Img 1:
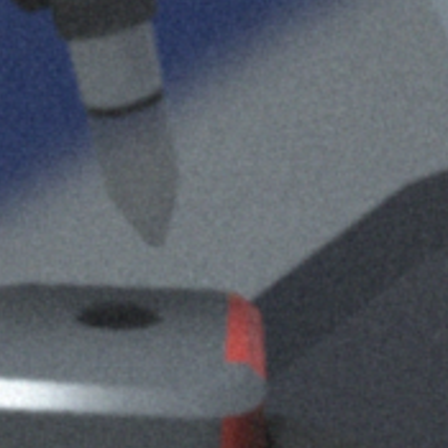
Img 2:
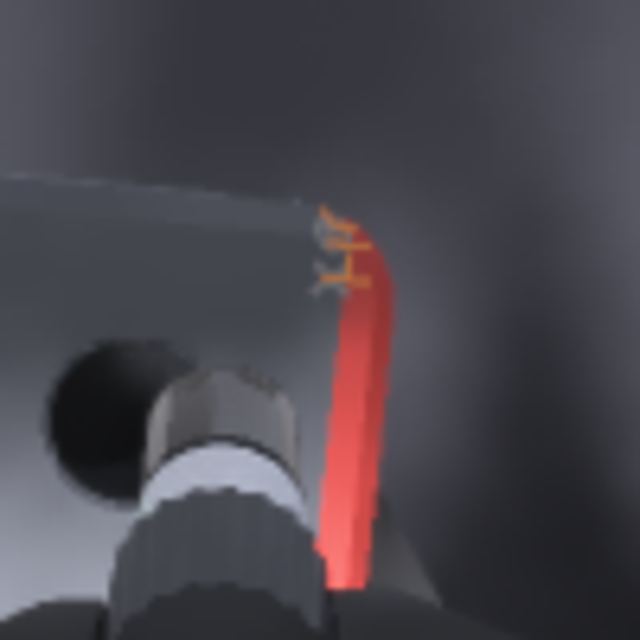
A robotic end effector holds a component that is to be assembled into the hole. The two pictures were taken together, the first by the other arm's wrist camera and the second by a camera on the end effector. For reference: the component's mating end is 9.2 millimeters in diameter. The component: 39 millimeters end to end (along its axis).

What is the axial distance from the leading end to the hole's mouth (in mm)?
8.7 mm
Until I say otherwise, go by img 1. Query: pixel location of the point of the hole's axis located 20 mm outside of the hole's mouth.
[120, 158]
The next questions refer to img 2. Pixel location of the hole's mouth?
[132, 422]
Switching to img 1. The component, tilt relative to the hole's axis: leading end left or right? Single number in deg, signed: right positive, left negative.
12
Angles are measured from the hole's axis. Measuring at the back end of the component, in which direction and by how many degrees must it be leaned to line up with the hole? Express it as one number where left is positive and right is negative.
-12°
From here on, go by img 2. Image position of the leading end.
[224, 386]
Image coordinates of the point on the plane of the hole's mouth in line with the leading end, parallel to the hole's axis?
[197, 372]
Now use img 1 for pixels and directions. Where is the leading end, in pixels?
[156, 243]
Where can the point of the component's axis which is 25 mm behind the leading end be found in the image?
[113, 50]
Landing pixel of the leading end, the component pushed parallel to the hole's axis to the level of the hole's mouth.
[155, 307]
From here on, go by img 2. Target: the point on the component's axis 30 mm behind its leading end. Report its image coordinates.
[219, 602]
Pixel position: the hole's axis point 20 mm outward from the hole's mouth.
[188, 467]
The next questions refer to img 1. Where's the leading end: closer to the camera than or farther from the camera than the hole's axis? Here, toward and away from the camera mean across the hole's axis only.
Farther
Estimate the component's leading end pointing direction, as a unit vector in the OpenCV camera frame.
[0.23, 0.79, 0.57]
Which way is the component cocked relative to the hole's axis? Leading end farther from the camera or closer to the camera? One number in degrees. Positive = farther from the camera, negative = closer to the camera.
15
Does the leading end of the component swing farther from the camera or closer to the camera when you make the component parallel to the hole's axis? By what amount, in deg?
Closer, 15°
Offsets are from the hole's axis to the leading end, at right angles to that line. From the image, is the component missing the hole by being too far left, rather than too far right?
No
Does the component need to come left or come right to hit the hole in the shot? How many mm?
Left, 4.6 mm
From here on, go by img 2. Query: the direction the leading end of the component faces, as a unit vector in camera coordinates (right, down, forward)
[0.02, -0.42, 0.91]
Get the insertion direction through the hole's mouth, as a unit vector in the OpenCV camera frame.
[-0.19, -0.17, 0.97]
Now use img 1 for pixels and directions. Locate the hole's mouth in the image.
[120, 315]
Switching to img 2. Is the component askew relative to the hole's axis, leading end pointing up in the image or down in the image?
Up
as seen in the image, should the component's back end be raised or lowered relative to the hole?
it should be raised.
